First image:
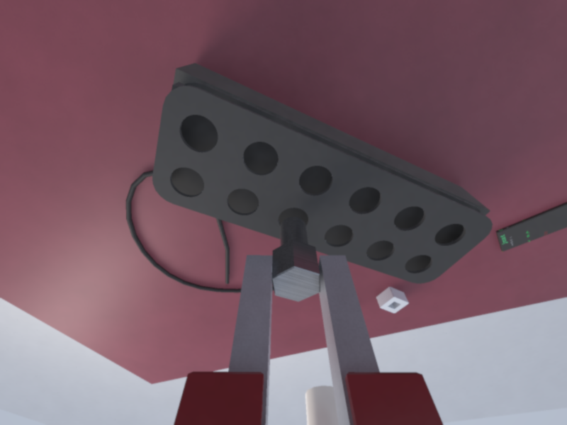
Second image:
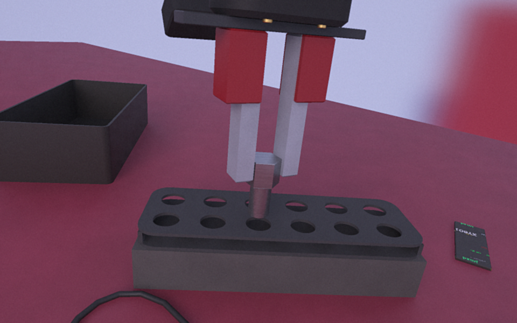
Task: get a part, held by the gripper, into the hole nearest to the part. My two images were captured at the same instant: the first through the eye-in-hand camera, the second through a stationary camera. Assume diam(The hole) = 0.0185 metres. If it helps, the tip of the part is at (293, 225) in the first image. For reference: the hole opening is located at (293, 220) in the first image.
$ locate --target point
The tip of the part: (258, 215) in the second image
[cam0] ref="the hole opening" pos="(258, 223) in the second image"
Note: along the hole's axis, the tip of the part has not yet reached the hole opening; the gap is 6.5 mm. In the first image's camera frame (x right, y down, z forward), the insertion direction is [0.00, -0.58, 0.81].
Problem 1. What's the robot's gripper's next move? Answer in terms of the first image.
It's lined up and straight, so push it straight in.
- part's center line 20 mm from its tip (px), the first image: (294, 248)
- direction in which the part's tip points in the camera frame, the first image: [0.00, -0.58, 0.81]
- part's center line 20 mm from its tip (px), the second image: (260, 190)
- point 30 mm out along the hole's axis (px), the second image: (262, 186)
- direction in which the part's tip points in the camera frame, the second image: [-0.09, 0.92, 0.37]
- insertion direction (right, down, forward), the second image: [-0.09, 0.92, 0.37]
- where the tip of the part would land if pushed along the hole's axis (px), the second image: (257, 222)
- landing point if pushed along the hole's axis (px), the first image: (292, 218)
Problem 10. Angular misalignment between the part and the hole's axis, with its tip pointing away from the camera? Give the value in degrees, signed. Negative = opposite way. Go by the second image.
0
